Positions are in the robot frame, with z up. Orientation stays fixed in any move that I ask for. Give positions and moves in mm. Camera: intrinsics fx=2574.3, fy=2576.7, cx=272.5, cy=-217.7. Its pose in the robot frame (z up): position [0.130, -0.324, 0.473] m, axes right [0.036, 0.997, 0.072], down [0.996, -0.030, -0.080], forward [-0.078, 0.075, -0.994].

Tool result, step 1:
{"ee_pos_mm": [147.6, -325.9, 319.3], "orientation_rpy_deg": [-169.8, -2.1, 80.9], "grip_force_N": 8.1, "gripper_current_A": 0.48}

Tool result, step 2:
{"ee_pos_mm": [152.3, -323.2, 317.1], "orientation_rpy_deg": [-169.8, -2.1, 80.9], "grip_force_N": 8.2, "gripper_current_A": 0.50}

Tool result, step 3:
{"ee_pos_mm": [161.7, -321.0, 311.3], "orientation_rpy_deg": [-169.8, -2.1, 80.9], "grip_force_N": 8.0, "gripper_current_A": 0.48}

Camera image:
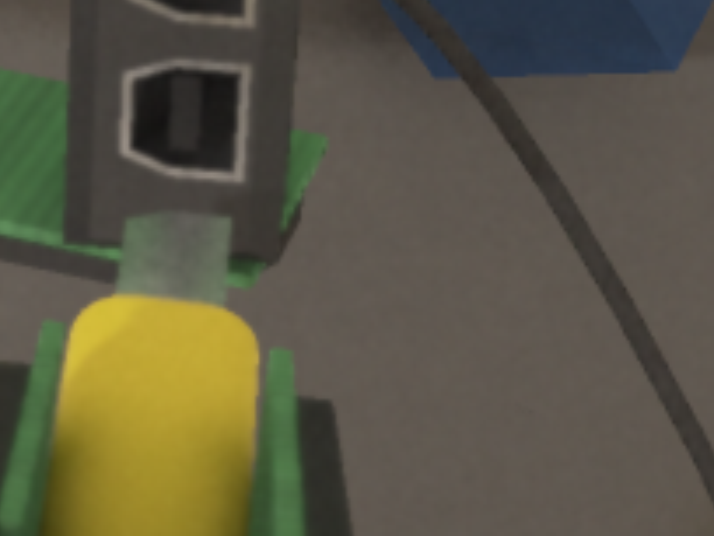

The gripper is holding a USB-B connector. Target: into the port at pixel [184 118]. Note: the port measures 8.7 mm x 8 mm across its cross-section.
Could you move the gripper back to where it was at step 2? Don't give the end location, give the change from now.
[-9.4, -2.2, 5.8]
